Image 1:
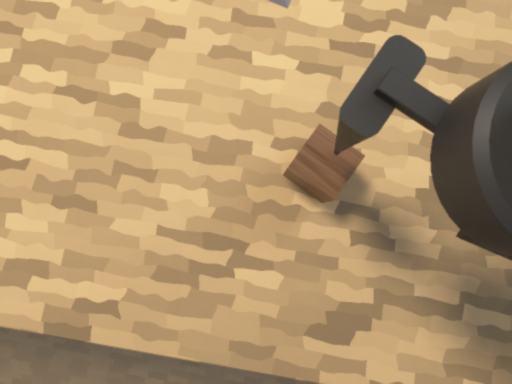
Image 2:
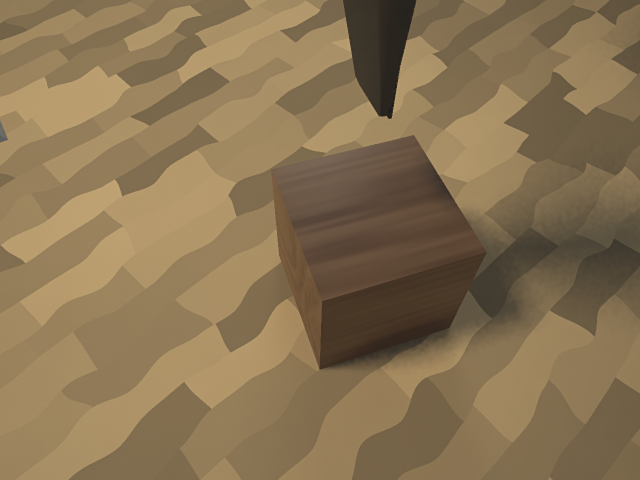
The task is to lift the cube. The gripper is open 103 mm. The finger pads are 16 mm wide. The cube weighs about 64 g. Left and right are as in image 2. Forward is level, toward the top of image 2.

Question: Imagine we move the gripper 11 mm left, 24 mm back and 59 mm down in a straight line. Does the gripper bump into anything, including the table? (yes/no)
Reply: yes
